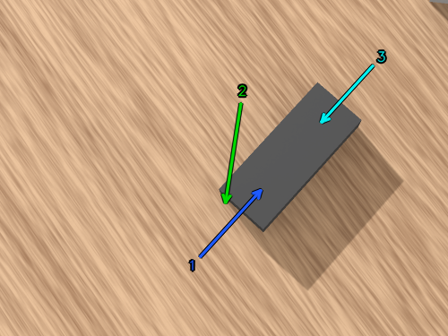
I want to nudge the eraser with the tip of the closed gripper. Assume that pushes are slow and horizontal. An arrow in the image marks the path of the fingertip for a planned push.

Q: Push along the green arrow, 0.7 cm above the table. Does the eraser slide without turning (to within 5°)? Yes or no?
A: No
